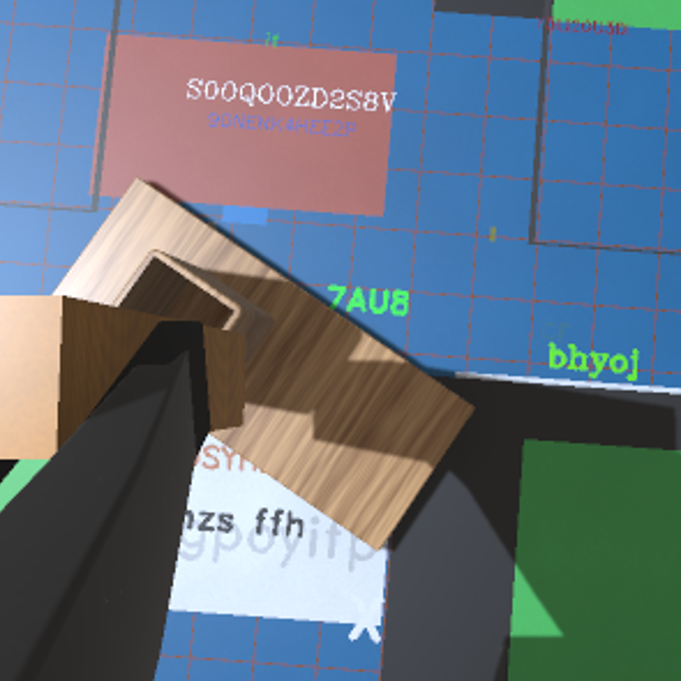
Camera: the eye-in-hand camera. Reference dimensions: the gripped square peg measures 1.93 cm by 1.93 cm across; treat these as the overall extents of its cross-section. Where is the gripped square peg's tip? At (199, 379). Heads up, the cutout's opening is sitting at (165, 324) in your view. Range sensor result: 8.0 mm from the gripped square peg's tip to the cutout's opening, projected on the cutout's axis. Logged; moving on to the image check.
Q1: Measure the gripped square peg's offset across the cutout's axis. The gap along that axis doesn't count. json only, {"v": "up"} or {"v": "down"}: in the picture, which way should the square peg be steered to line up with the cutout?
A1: {"v": "up"}
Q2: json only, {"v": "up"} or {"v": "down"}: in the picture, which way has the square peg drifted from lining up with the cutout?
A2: {"v": "down"}
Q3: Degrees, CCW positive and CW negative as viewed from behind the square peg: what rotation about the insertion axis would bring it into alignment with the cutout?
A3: -34°
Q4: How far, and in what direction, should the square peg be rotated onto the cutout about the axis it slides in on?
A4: 34 degrees clockwise
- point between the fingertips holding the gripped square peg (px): (100, 376)
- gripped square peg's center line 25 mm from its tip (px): (167, 379)
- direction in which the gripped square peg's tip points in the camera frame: [0.00, 0.11, 0.99]
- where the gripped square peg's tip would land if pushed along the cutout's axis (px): (208, 379)
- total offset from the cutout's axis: 15.6 mm
